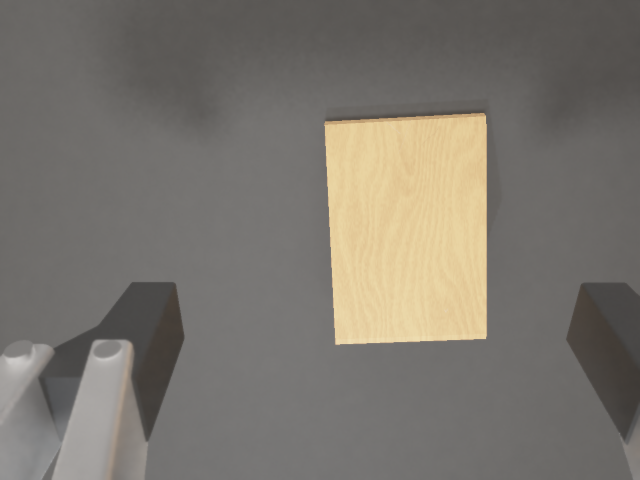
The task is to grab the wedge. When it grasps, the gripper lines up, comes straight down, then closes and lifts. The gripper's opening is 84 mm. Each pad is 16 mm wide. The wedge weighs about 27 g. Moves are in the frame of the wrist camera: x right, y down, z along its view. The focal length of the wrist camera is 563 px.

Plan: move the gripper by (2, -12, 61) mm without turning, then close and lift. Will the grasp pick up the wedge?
Yes.

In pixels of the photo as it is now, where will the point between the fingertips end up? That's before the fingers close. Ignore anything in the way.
(363, 250)

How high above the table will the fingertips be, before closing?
8 mm

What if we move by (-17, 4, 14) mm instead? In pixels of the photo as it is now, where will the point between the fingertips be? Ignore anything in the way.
(300, 321)

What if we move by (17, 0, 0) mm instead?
(456, 313)

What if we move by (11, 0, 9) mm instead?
(418, 307)

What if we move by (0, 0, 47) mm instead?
(360, 292)
